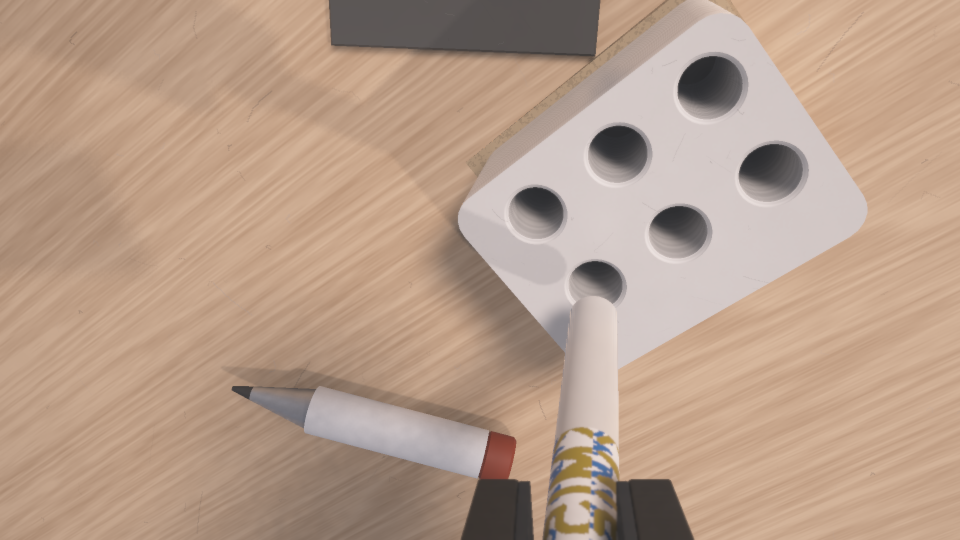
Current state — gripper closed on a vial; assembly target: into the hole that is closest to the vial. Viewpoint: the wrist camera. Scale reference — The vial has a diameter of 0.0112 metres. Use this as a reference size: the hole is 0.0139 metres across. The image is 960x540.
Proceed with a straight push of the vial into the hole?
Yes. It's lined up and straight, so slide it straight in.
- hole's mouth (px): (595, 287)
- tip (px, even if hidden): (593, 315)
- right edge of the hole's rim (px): (622, 288)
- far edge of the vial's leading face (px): (592, 333)
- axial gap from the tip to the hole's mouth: 14.8 mm
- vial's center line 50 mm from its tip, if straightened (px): (587, 455)
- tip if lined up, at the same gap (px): (593, 315)
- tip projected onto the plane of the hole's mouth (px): (594, 287)
